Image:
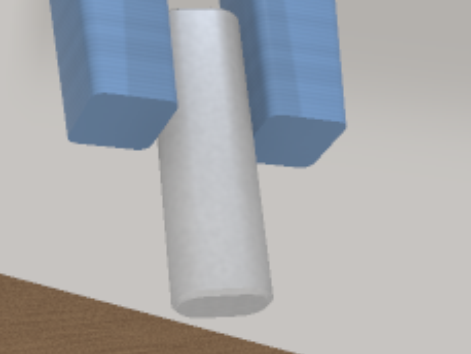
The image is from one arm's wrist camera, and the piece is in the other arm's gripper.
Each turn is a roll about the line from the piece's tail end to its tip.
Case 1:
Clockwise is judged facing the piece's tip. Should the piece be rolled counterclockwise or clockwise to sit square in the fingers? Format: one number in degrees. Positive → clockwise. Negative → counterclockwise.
+17
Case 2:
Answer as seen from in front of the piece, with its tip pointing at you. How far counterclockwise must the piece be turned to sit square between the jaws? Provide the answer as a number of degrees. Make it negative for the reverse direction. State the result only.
-17
